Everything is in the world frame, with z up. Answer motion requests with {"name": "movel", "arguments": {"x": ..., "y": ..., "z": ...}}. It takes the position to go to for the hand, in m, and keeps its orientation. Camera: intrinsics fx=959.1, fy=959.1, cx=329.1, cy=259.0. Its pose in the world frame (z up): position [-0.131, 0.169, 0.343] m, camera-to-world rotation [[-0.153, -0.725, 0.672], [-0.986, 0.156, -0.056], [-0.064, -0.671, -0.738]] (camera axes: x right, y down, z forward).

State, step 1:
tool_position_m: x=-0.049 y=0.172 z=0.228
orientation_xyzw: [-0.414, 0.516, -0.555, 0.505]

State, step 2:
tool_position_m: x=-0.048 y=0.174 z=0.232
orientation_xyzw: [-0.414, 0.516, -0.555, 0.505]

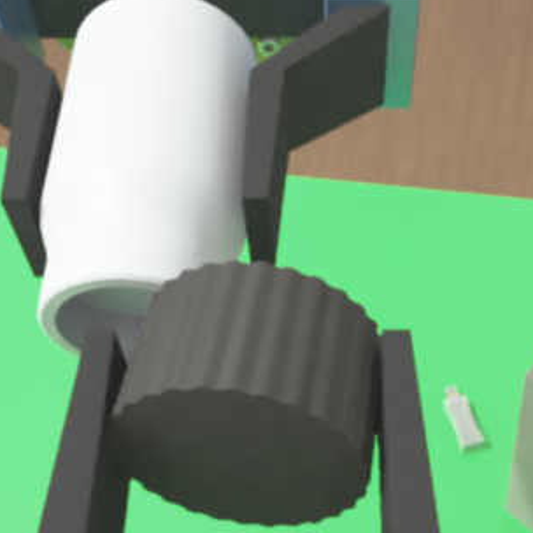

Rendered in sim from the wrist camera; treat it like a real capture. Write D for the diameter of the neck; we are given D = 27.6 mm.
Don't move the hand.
{"name": "movel", "arguments": {"x": -0.048, "y": 0.174, "z": 0.232}}
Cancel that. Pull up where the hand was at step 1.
x=-0.049 y=0.172 z=0.228
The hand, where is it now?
x=-0.048 y=0.174 z=0.232
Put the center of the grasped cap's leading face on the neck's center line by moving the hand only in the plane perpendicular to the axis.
{"name": "movel", "arguments": {"x": -0.045, "y": 0.194, "z": 0.232}}
